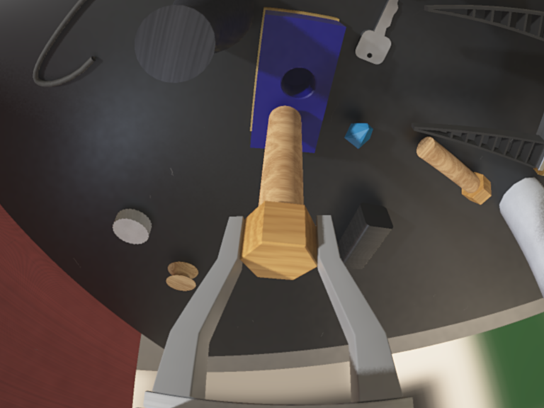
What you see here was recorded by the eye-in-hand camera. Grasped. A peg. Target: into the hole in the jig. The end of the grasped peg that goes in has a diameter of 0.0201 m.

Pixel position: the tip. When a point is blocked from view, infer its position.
(285, 119)
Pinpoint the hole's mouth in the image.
(298, 83)
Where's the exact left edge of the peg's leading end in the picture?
(269, 121)
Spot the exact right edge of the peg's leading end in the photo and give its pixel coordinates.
(300, 117)
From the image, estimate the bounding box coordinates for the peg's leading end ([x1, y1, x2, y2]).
[269, 106, 301, 132]
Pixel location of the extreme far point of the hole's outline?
(301, 98)
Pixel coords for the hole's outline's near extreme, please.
(296, 68)
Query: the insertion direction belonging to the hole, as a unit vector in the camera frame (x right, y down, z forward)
[-0.07, -0.78, 0.63]
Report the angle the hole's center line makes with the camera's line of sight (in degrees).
21
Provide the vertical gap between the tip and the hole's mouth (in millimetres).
6.5
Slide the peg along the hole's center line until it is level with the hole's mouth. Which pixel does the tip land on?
(284, 115)
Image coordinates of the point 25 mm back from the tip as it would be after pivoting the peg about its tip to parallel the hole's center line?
(287, 140)
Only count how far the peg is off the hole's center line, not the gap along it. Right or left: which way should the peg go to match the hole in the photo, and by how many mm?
Right, 12.0 mm
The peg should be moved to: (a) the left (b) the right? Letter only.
b
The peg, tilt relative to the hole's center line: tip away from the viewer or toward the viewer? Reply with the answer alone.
toward
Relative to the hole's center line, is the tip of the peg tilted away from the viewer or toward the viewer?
toward
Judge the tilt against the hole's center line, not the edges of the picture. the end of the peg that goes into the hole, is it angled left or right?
right
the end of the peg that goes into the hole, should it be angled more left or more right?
left
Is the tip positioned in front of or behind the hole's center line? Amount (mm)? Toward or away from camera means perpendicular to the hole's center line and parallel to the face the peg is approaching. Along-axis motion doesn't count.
20.6 mm behind
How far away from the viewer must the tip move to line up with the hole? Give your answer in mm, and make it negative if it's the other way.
-20.6
